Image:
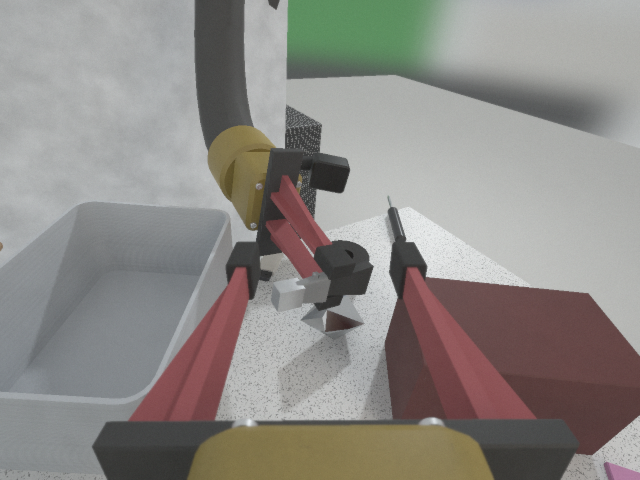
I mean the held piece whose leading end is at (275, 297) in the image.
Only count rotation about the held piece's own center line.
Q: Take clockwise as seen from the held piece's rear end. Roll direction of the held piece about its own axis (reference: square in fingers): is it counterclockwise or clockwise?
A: Clockwise

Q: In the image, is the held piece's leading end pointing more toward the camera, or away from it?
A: Toward

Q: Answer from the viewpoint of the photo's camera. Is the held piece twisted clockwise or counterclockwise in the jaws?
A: Counterclockwise
